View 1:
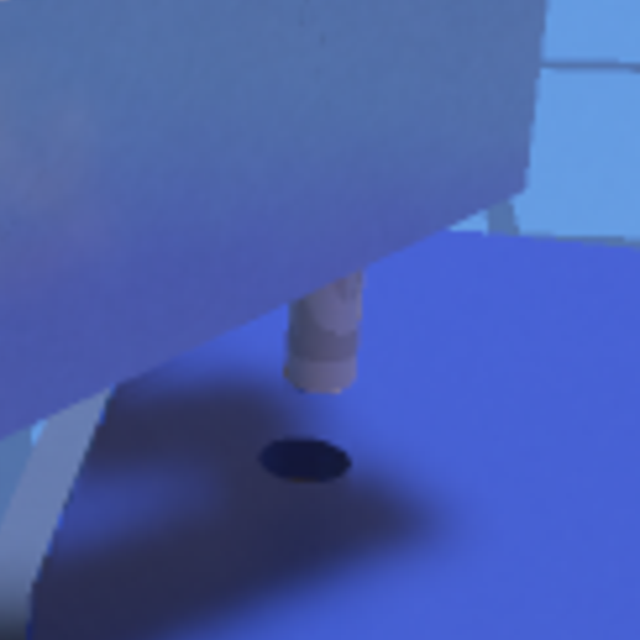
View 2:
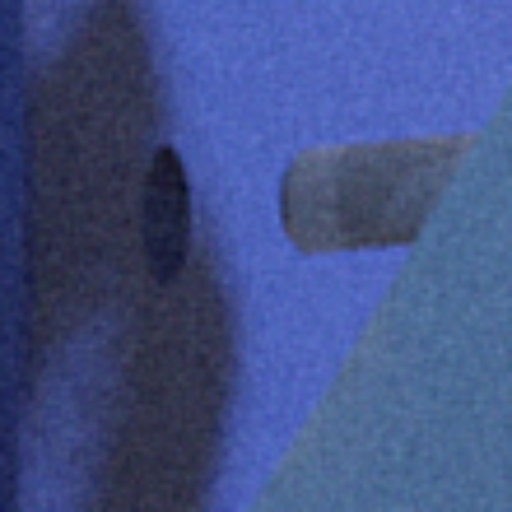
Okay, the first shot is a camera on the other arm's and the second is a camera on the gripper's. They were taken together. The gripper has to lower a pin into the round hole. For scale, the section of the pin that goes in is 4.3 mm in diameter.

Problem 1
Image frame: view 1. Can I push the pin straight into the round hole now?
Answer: Yes. It's lined up and straight, so push it straight in.
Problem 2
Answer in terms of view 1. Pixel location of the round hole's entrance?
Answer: (304, 460)
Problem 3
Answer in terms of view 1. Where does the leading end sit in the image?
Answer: (318, 385)
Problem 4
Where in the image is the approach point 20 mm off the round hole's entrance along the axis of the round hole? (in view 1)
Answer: (329, 157)
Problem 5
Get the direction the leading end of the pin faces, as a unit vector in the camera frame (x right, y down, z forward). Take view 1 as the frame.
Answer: [-0.01, 0.85, 0.53]
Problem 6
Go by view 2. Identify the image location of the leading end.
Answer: (290, 202)
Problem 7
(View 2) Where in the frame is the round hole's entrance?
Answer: (167, 214)
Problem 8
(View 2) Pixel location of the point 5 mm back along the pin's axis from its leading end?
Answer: (405, 192)
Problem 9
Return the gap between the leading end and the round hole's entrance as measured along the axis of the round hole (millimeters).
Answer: 5.2 mm
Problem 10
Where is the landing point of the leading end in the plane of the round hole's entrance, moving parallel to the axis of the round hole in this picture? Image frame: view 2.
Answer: (171, 214)
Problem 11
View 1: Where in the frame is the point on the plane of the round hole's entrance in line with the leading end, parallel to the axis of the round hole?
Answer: (312, 461)
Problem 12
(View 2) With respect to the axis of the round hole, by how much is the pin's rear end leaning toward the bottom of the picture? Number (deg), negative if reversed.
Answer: 0.1
